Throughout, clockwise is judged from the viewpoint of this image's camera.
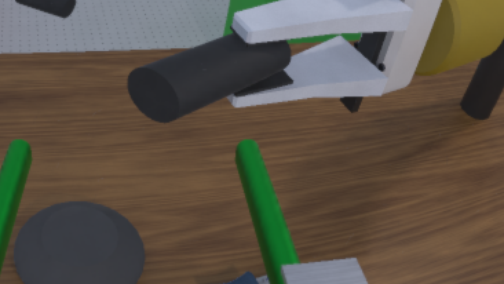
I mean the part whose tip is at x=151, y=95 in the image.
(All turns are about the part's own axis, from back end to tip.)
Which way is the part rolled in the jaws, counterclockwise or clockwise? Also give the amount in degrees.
24.9 degrees counterclockwise
